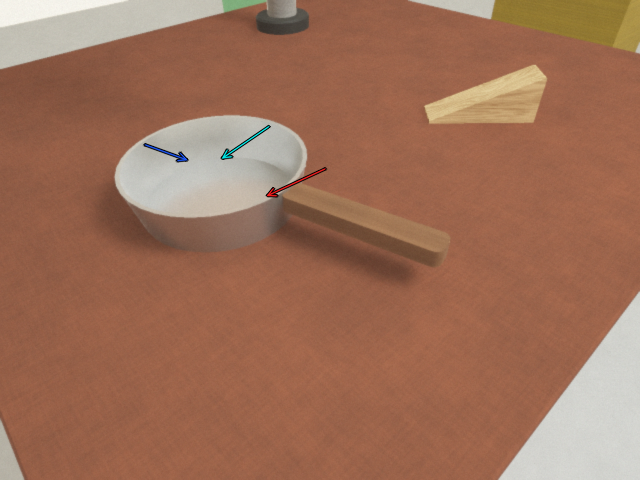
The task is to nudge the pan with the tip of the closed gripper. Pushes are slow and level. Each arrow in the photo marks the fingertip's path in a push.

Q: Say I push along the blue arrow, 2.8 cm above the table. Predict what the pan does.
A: It slides along with almost no turn.

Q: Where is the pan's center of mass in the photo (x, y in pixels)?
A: (227, 189)
